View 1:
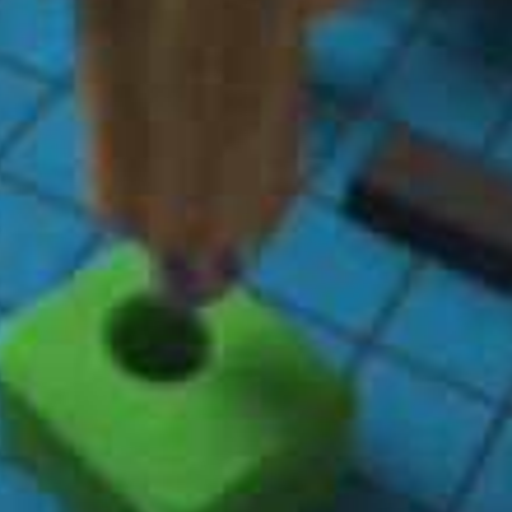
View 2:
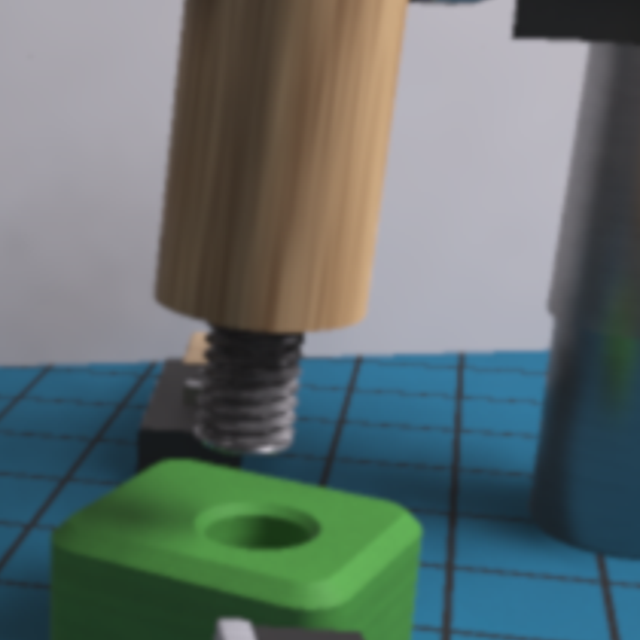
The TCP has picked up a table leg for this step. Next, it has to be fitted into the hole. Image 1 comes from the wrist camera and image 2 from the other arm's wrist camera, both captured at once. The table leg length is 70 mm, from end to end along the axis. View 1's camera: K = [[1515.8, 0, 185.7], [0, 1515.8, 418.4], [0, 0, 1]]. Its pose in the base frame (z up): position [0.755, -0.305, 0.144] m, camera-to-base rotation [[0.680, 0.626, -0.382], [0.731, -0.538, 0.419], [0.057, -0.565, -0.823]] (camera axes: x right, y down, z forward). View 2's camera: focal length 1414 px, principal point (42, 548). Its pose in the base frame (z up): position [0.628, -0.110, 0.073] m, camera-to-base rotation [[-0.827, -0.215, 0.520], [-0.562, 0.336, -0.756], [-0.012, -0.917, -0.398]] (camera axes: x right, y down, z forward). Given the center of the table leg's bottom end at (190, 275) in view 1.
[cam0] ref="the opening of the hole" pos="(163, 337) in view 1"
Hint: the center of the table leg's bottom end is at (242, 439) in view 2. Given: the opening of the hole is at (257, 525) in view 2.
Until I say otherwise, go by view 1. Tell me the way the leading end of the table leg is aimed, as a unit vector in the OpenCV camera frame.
[0.00, 0.59, 0.80]
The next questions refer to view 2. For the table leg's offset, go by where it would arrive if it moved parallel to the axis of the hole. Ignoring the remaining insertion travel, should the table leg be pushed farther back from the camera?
Yes.
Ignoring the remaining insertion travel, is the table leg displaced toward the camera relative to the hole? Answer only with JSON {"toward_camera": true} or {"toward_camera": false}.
{"toward_camera": true}
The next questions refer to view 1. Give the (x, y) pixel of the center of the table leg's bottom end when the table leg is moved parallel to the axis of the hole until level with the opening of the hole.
(185, 334)
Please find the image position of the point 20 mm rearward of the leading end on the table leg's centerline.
(190, 126)
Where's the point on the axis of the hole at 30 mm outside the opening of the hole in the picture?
(178, 133)
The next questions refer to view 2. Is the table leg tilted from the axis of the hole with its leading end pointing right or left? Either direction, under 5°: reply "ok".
ok
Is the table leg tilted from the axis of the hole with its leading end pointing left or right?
left
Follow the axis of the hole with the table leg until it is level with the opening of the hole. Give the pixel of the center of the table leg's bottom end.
(238, 529)
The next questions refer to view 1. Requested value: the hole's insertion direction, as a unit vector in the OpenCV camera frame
[-0.06, 0.56, 0.82]
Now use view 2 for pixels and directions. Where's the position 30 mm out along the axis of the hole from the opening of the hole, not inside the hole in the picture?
(272, 234)
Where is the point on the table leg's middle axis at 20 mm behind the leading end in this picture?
(266, 240)
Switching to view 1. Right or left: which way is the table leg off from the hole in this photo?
It's off to the right.
